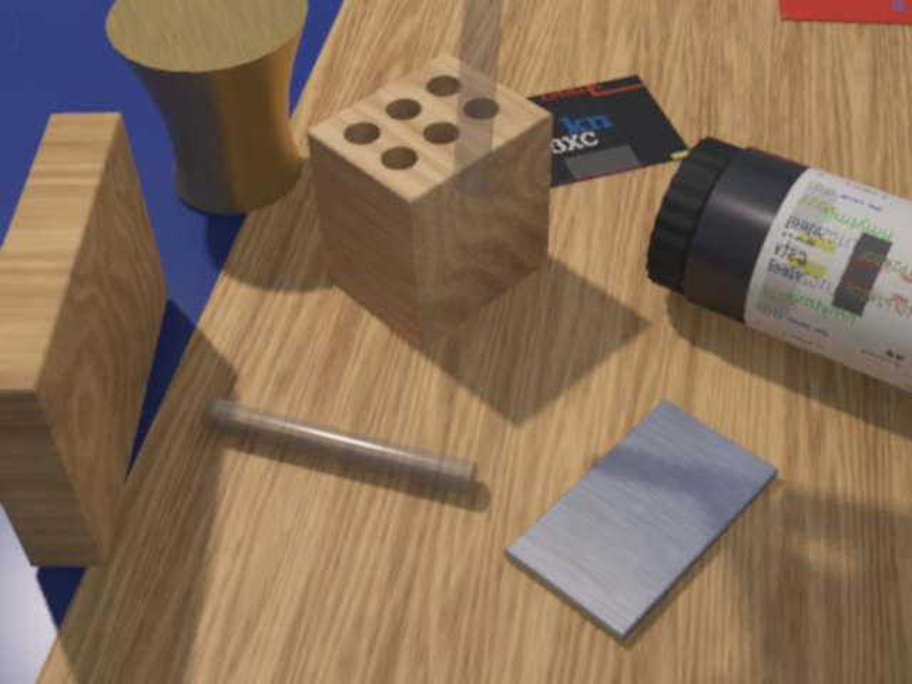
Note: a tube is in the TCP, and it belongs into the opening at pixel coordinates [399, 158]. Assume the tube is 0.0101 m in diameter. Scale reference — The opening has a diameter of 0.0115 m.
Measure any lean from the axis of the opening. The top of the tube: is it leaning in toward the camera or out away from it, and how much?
Out away from the camera, 18.7 degrees
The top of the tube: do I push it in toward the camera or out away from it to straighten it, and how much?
In toward the camera, 18.7 degrees
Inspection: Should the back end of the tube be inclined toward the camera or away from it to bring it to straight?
The back end should be inclined 18.7° toward the camera.
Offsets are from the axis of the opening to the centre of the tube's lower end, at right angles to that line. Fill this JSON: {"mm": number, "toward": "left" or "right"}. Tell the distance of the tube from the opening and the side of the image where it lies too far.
{"mm": 19.9, "toward": "right"}
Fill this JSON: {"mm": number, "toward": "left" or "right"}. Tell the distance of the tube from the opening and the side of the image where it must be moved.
{"mm": 19.9, "toward": "left"}
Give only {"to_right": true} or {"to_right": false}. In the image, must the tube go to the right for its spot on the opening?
{"to_right": false}
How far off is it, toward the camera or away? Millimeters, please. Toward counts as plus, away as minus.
+29.4 mm
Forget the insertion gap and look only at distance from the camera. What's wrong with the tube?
Too close to the camera.
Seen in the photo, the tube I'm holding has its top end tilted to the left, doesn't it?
No
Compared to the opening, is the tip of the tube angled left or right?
Left.
